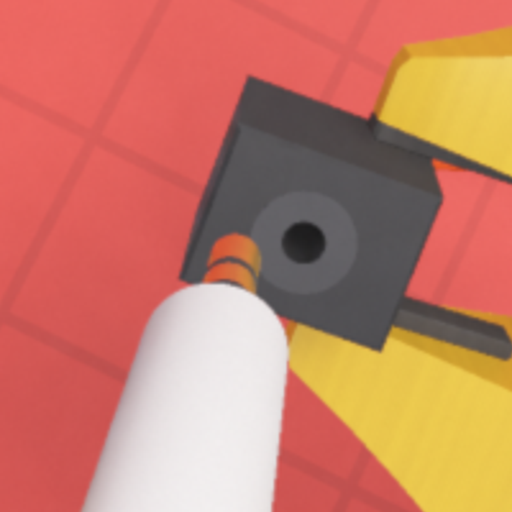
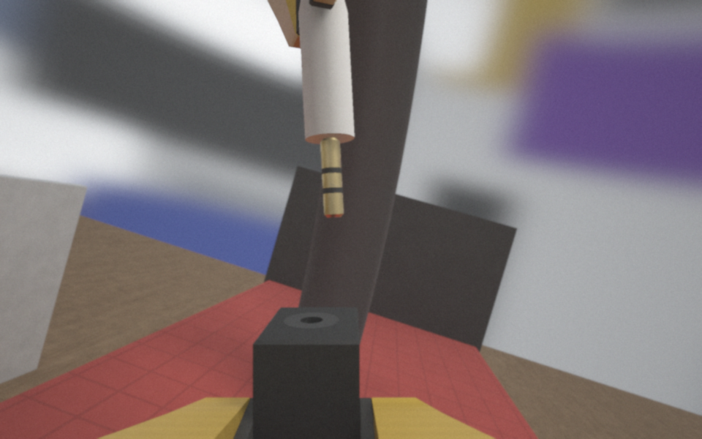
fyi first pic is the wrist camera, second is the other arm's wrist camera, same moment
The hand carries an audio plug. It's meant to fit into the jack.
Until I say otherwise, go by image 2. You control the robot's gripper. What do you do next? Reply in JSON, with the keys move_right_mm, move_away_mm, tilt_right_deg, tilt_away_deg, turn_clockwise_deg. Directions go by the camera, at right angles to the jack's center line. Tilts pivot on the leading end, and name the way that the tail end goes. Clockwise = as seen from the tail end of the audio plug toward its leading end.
{"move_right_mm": -3.8, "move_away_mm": -6.0, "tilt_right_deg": 3, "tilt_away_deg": -1, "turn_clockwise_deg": 0}
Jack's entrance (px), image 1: (303,242)
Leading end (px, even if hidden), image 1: (236,255)
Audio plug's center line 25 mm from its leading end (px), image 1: (190,458)
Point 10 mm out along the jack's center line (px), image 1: (303,290)
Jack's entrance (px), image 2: (311,320)
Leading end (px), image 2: (334,217)
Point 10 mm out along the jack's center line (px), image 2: (311,258)
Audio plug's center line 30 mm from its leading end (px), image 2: (325,49)
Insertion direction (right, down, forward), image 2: [0.00, 1.00, 0.02]
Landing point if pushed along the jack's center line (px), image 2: (334,310)
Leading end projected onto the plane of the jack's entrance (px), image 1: (248,180)
